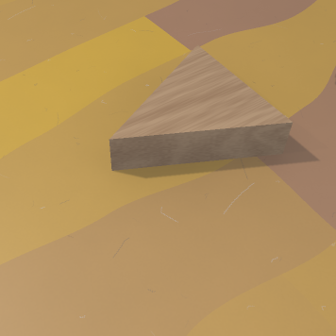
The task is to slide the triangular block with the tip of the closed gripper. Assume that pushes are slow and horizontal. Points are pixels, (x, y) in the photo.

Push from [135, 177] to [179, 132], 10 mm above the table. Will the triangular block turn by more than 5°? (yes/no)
yes
